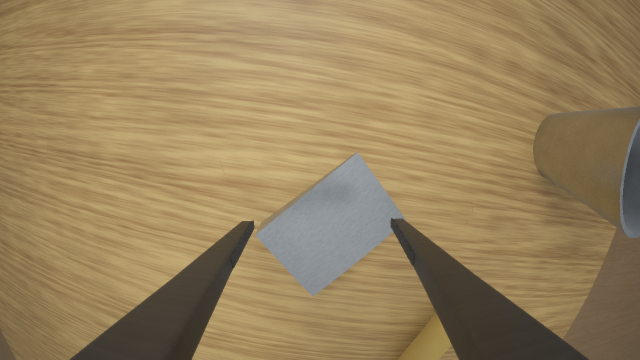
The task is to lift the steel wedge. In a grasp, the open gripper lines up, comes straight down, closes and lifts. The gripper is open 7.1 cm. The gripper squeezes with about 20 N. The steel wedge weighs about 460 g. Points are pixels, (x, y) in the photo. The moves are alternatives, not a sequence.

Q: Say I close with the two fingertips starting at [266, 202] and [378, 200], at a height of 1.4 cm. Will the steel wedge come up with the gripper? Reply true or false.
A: false

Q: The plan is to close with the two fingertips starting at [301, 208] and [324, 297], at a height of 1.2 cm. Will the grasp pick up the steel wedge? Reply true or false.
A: false

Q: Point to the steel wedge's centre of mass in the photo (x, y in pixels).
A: [321, 234]
